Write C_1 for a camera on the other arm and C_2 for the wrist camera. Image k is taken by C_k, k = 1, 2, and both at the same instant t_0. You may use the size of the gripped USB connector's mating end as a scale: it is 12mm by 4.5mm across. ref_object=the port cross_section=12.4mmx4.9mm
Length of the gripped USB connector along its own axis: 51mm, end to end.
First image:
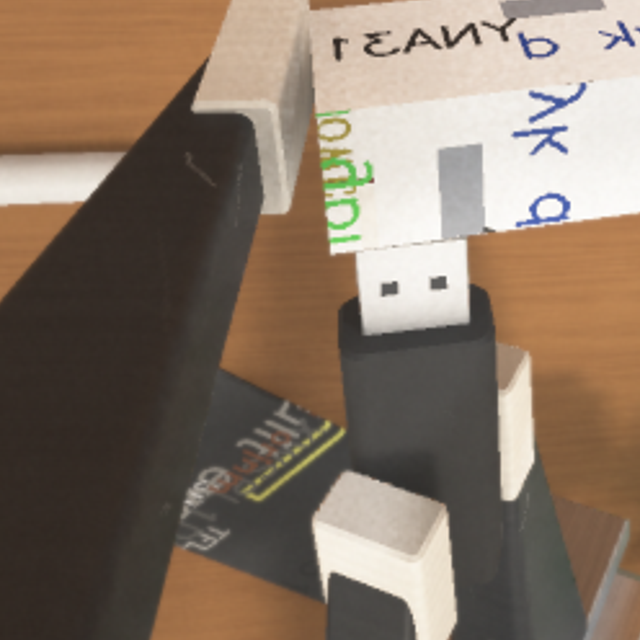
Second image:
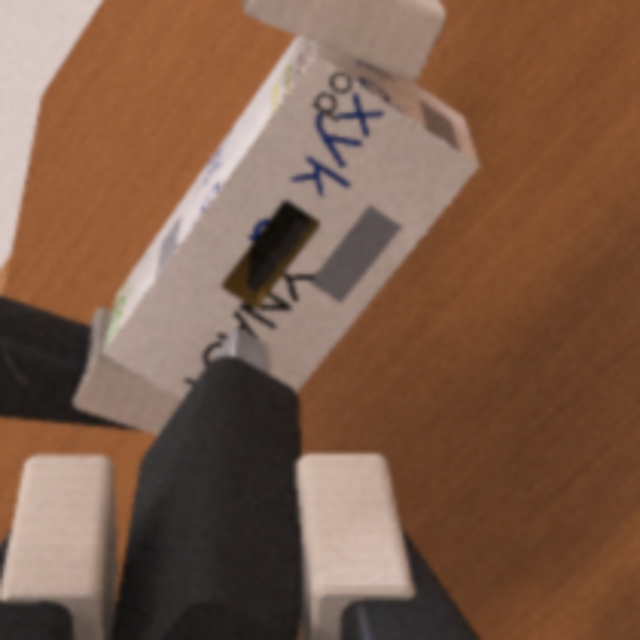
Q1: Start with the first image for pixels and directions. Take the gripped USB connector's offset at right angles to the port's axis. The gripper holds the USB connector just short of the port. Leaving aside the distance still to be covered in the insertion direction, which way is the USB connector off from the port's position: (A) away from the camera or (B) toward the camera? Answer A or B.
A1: A
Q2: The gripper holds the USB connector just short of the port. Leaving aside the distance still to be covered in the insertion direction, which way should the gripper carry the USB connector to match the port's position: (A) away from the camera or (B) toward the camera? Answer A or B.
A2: B
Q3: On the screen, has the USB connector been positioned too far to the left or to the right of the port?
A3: It has been positioned too far to the left.
